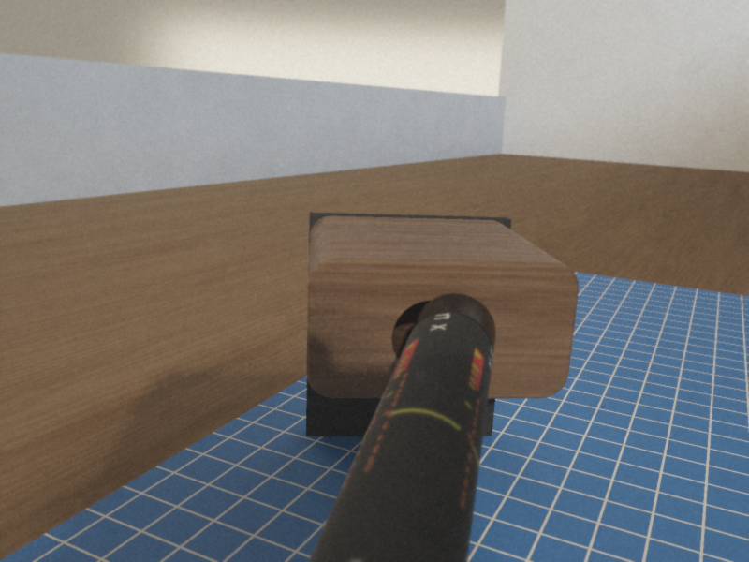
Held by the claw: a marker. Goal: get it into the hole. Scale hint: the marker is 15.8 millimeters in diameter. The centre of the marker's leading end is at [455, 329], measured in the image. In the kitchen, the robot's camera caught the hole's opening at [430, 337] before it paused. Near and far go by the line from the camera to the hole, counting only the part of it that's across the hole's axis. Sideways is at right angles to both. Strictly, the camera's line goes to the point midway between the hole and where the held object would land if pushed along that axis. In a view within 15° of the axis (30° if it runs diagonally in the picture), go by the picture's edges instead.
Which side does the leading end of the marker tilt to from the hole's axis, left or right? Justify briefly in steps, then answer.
Leading end at [455, 329]
50 mm back along its center line: [417, 465]
If it were straight, that would be at [533, 454]
The difference has a component of 107.0 px left
At about 7.69 px/mm, that's 107.0 / 7.69 = 13.9 mm
Its rear end leans asin(13.9 / 50) = 16° that way, so its leading end points right
Answer: Right
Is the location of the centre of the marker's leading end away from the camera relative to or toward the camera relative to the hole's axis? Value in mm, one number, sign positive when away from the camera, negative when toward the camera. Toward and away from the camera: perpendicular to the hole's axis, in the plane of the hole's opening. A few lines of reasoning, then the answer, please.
Leading end at [455, 329], hole at [430, 337]
Gap along the axis ≈ 5.5 mm
Pushed straight in, it lands at [450, 320]
Its miss has a component of 5.2 px toward the camera
Scale that way ≈ 4.51 px/mm
Offset = 5.2 / 4.51 = 1.2 mm
Answer: -1.2
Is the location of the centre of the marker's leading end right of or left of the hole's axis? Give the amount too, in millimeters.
Right, 5.3 mm
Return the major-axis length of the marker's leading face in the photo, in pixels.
70 px
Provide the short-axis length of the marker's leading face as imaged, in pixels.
64 px
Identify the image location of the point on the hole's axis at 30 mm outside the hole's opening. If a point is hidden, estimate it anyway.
[460, 397]
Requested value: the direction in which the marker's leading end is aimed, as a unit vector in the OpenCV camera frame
[0.21, -0.29, 0.93]
